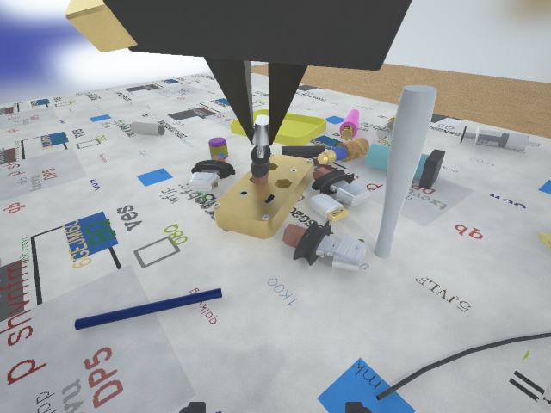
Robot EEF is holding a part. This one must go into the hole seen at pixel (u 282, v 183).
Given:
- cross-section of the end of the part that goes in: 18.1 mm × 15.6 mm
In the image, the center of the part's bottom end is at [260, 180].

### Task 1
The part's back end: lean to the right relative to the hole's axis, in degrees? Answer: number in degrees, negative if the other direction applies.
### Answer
5

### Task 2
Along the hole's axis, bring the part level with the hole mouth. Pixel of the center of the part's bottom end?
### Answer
[260, 180]

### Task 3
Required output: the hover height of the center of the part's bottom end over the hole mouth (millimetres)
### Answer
1

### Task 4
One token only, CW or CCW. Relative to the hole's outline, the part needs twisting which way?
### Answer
CW

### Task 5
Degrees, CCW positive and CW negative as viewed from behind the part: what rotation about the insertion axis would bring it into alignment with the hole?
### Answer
-21°

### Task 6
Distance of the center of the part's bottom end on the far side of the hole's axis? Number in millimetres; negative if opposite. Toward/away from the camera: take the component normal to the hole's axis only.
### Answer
7

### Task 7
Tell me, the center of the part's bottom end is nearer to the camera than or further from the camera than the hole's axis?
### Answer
Further

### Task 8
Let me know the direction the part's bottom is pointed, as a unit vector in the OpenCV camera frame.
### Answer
[-0.06, 0.80, 0.59]

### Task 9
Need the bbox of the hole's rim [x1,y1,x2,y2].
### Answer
[274, 179, 291, 187]

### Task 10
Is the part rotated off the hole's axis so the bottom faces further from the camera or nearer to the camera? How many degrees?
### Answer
2° further
